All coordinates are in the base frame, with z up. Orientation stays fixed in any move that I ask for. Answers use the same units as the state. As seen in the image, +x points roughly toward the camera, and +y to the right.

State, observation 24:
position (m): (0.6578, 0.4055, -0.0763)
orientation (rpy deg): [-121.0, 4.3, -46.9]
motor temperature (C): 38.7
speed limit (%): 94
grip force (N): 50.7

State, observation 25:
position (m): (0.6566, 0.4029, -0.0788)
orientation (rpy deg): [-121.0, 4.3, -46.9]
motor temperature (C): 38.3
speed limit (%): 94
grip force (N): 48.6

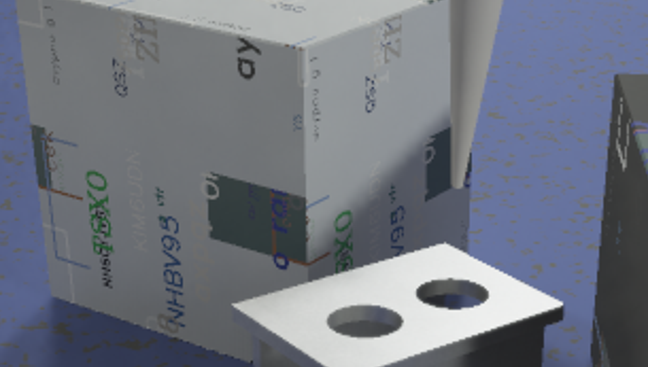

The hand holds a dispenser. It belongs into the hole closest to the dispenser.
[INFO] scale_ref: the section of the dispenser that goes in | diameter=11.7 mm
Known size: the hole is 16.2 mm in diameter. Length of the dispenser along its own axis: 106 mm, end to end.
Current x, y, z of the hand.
(0.6566, 0.4029, -0.0788)
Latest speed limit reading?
94%
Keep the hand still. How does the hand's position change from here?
(0.0000, 0.0000, 0.0000)
